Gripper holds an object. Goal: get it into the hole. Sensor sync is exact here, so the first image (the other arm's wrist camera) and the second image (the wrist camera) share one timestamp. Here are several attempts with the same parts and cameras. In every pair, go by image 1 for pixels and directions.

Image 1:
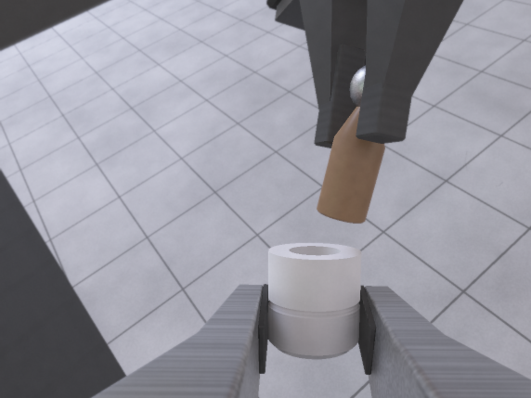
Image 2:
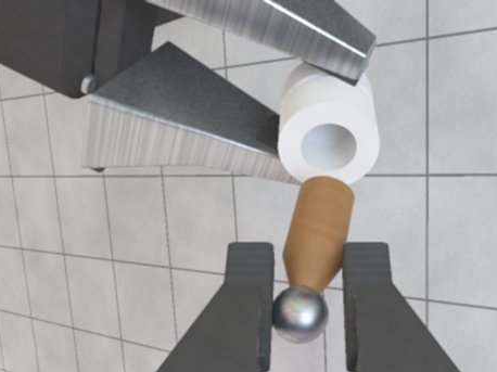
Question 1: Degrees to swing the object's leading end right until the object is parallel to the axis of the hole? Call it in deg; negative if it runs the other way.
13
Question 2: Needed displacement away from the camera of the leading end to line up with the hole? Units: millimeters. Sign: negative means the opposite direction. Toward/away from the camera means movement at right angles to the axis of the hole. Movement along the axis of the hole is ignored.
-2.5
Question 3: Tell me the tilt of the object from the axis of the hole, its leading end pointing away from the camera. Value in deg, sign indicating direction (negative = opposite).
6
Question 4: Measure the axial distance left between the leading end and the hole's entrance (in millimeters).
8.6 mm

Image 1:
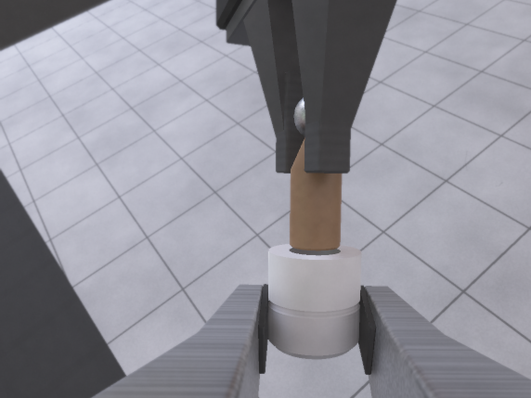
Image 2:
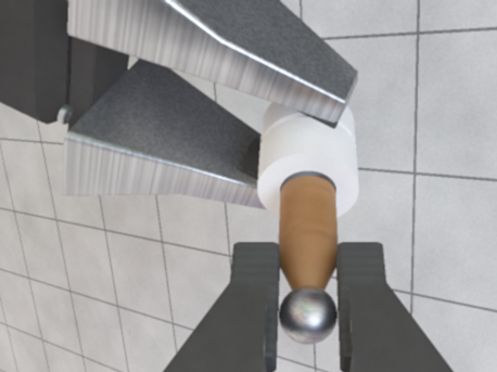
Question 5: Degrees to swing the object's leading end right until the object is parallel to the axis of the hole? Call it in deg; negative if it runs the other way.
0
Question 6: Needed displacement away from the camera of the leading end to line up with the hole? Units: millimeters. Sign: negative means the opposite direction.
0.0
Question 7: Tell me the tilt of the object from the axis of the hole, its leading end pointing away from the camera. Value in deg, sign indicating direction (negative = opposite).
0
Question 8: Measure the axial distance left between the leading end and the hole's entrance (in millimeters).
1.0 mm

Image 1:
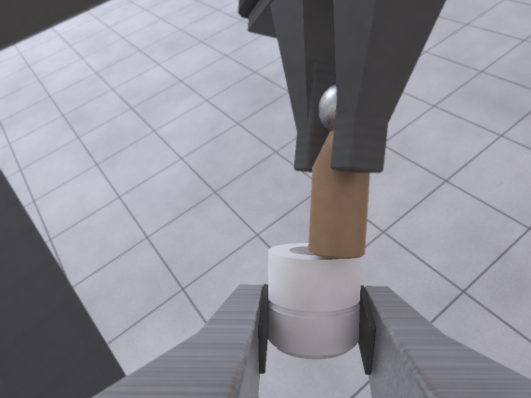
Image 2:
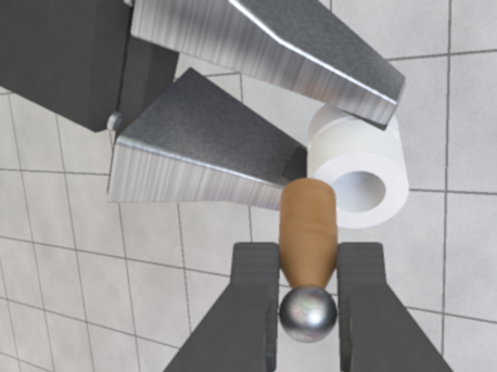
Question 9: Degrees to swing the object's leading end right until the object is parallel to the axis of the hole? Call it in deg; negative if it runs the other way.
2
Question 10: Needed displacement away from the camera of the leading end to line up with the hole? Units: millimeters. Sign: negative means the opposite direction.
10.3
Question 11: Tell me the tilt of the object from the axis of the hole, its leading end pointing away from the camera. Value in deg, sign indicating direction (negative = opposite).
-1
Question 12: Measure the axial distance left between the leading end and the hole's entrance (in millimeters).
1.3 mm
